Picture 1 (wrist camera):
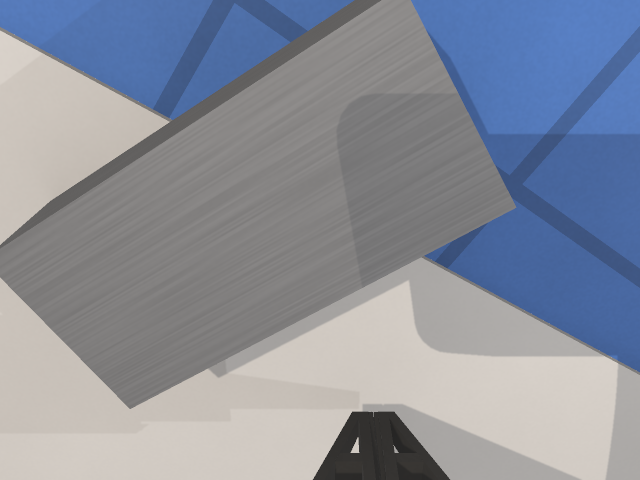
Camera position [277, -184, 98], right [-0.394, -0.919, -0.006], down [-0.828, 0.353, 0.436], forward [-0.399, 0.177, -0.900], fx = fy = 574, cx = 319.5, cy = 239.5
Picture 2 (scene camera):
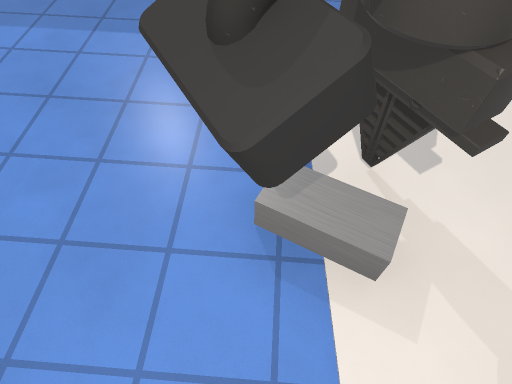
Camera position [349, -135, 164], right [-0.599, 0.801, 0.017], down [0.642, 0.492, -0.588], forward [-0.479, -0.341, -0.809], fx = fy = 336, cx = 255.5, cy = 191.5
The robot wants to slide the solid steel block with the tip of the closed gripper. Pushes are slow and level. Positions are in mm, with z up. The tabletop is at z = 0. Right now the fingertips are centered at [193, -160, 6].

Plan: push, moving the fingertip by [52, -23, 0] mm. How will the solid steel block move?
It slides, and turns counterclockwise by about 25° (seen from above).

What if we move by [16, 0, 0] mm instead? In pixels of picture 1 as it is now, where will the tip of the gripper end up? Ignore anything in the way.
[343, 362]

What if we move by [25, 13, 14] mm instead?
[257, 399]

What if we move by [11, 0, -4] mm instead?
[355, 369]

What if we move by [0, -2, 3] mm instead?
[380, 428]
